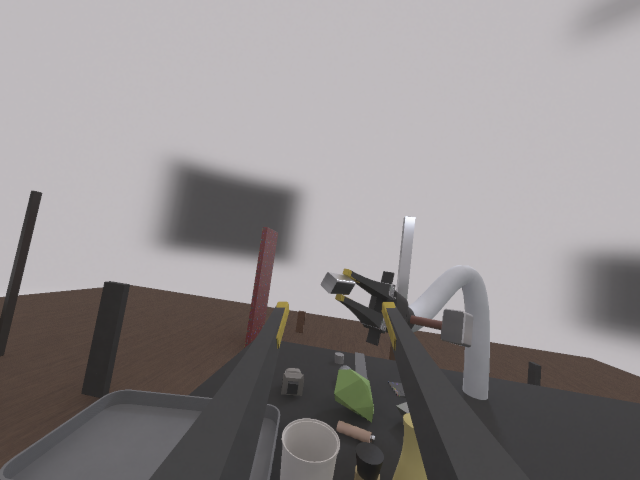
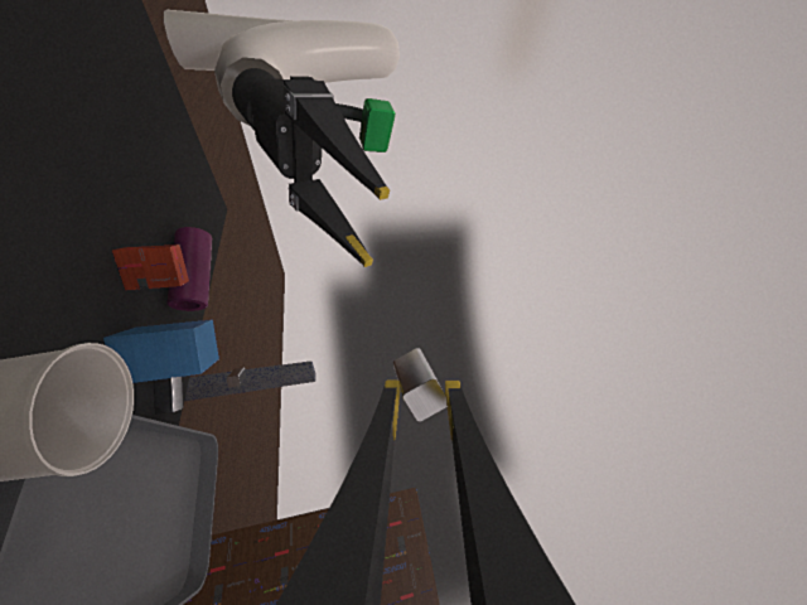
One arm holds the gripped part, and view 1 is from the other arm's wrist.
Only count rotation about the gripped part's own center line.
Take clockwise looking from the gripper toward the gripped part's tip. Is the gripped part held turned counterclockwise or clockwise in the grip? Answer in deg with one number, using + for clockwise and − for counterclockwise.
-25.6
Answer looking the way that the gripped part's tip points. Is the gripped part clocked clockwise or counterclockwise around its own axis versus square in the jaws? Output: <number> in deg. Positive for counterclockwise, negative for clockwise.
25.6
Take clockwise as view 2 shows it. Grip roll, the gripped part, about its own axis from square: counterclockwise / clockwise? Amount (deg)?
25.6 degrees counterclockwise
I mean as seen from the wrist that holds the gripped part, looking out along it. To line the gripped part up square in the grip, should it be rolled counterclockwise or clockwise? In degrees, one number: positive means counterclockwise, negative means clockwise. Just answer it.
-25.6
